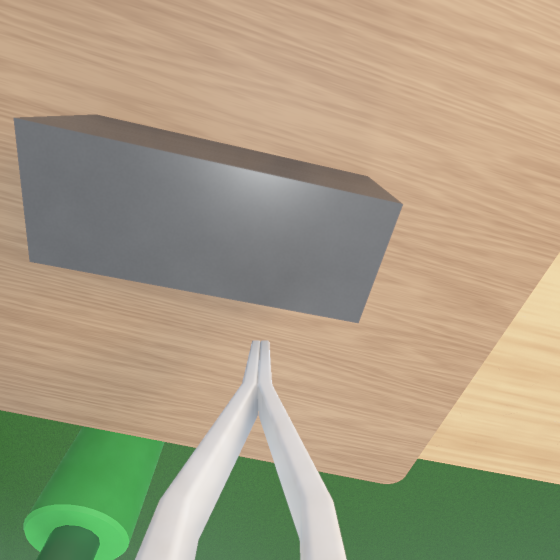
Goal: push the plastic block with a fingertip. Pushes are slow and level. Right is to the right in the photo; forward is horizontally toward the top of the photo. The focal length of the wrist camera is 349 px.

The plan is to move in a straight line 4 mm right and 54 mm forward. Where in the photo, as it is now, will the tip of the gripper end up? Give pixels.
[266, 253]

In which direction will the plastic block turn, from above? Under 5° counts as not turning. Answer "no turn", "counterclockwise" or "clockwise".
counterclockwise
